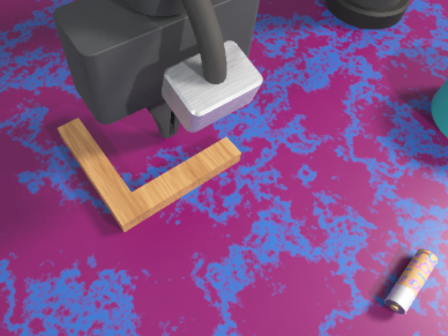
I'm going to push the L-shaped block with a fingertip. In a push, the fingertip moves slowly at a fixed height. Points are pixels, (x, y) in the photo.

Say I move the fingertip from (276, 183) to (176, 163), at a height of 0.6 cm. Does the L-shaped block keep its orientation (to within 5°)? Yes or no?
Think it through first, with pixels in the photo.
In the photo, it goes mostly left.
The center of mass is at (140, 173).
The push's line passes above the center of mass.
Pushing left, above the center of mass, turns it counterclockwise.
Answer: No
